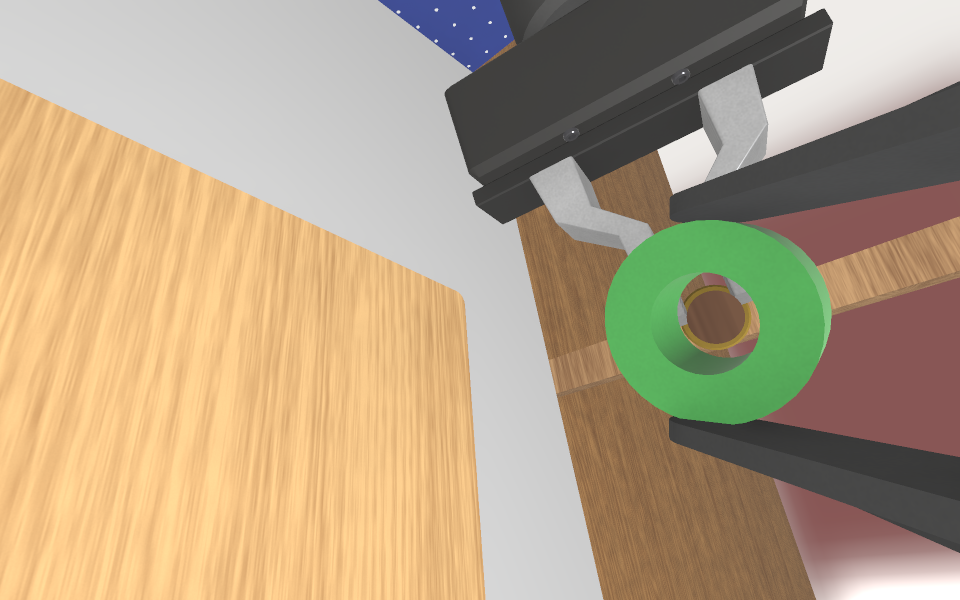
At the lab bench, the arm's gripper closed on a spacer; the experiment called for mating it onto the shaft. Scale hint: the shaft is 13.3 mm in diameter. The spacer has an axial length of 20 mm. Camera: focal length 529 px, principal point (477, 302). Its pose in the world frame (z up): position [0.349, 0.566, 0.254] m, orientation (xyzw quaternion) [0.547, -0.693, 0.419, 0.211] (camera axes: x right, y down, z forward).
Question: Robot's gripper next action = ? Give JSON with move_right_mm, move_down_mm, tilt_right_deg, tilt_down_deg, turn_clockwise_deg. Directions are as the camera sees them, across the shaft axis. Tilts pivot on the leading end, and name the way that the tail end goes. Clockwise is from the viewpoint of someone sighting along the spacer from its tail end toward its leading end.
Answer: {"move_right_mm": -1.8, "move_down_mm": 1.0, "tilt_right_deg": 13, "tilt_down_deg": -7, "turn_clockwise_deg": 0}
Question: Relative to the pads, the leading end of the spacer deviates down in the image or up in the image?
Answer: Up
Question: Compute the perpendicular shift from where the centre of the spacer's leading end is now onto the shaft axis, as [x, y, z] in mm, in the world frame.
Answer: [-0.3, 0.4, -2.0]
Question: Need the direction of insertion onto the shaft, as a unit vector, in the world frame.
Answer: [0.00, -0.98, -0.22]
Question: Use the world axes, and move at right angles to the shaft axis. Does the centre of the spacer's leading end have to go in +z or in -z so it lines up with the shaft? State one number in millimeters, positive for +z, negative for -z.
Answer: -2
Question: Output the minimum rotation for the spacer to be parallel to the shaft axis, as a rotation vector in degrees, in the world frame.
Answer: [15, 0, -2]
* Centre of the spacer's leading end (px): (723, 313)
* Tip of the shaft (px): (715, 317)
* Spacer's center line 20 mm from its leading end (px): (702, 323)
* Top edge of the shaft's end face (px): (715, 290)
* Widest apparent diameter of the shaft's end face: 58 px
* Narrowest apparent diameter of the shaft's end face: 53 px
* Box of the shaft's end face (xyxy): [686, 290, 745, 343]
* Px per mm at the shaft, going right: 4.4
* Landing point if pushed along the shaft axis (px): (723, 313)
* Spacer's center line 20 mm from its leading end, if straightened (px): (725, 312)
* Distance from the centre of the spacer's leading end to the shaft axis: 2 mm
